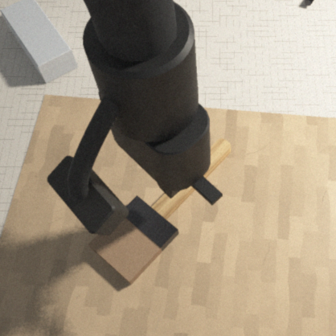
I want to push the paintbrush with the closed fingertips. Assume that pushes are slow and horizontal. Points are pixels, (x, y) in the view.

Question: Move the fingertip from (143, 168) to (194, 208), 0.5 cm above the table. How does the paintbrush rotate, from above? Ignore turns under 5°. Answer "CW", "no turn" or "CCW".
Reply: CW
